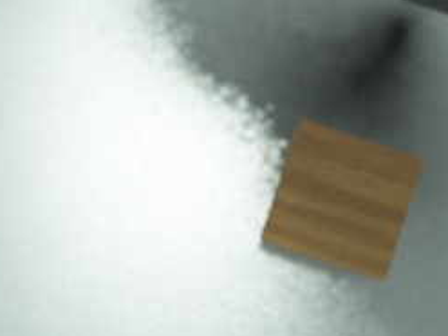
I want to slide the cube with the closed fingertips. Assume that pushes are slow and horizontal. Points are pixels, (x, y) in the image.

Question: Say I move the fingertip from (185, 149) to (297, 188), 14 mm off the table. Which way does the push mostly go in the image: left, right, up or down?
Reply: right

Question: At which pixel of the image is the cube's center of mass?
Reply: (337, 201)

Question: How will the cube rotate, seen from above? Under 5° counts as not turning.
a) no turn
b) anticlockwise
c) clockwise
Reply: a
